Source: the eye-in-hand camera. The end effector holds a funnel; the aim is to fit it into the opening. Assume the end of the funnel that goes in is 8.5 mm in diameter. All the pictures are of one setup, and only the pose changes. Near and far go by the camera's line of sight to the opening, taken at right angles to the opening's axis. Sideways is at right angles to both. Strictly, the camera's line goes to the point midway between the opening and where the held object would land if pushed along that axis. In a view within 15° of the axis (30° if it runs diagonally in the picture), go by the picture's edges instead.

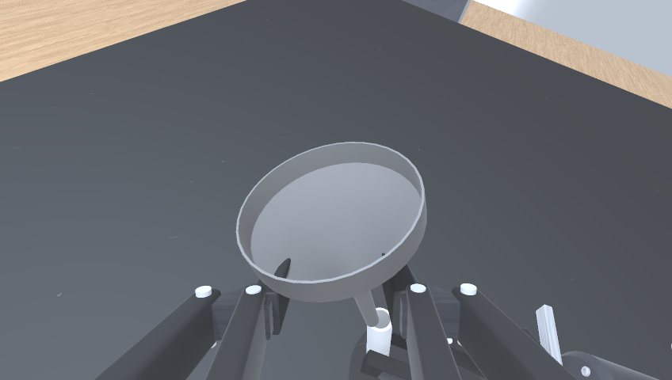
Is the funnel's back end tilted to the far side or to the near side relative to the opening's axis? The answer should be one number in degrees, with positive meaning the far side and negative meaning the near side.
-2
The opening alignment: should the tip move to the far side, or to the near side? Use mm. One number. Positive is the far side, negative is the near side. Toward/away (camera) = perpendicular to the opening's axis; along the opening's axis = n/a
+3
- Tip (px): x=372, y=320
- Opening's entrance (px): x=380, y=318
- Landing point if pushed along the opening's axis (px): x=371, y=324

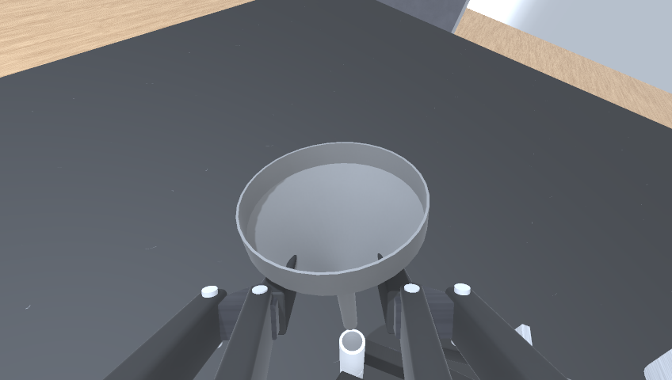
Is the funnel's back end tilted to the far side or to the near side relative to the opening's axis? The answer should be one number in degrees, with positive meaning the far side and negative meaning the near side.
0
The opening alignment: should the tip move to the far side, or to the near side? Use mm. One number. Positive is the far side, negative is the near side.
-5
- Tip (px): x=350, y=323
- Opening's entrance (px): x=352, y=341
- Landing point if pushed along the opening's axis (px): x=350, y=332

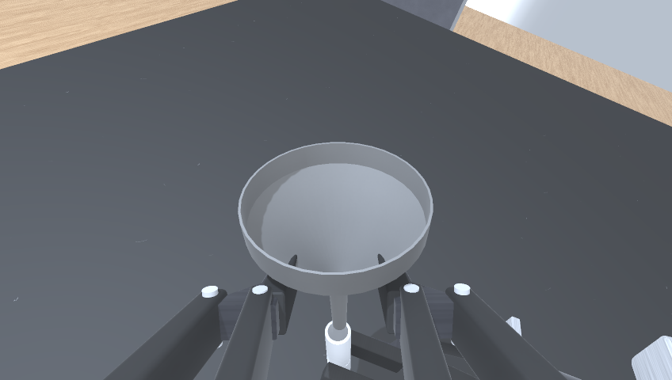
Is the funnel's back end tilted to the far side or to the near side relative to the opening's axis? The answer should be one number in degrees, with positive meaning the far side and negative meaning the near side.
0
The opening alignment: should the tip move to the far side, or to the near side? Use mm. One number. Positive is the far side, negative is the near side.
-2
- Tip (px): x=339, y=323
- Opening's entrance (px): x=337, y=331
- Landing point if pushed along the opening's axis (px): x=339, y=327

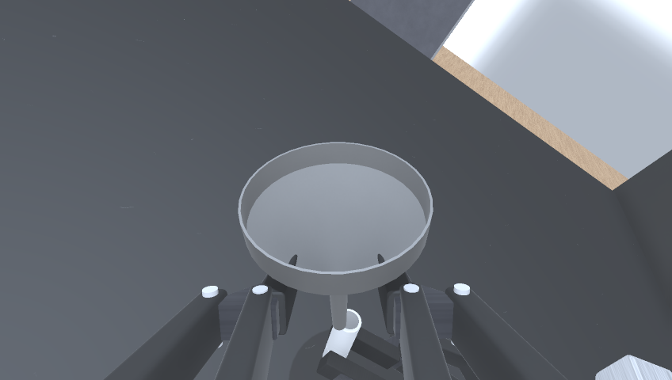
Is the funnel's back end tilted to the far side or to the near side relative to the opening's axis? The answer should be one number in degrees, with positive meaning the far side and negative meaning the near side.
-6
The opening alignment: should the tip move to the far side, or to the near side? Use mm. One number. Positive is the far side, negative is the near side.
+5
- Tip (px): x=339, y=323
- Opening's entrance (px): x=349, y=319
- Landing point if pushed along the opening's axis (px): x=338, y=325
